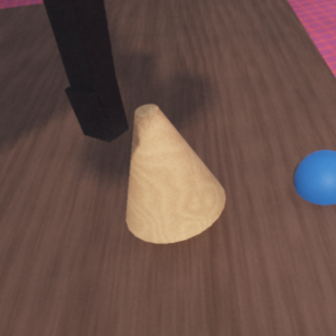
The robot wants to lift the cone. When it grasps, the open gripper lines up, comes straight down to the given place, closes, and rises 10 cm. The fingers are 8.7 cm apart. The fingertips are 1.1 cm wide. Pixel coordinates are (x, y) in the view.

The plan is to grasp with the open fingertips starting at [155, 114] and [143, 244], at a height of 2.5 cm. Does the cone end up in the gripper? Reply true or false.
true
